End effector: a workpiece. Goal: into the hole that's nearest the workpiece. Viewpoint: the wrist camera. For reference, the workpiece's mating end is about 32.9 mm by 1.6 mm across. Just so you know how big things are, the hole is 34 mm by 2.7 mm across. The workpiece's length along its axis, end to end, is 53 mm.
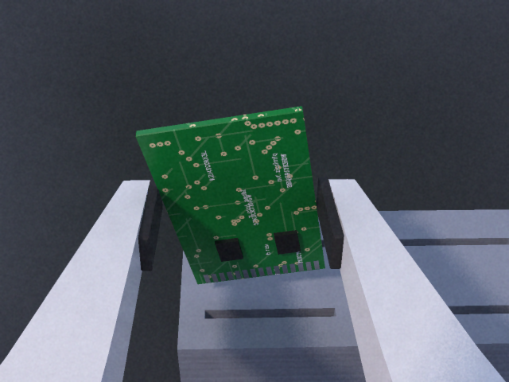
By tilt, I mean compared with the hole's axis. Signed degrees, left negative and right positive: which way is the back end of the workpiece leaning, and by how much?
-10°
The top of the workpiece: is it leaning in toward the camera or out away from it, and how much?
In toward the camera, 6 degrees
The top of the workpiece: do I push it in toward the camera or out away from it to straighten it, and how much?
Out away from the camera, 6 degrees
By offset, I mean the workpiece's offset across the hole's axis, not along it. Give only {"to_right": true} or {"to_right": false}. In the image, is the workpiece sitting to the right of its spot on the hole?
{"to_right": false}
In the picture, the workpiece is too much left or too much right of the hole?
Too much left
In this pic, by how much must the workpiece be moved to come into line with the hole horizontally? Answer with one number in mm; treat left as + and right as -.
-3.0 mm
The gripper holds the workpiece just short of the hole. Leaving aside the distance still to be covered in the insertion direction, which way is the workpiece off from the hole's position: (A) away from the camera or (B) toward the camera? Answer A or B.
A
